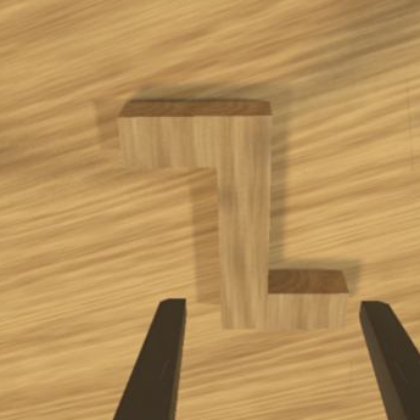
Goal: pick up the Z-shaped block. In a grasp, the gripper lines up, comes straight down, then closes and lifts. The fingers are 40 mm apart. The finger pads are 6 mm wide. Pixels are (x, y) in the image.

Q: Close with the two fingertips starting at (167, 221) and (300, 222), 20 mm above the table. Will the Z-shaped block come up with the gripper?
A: No.
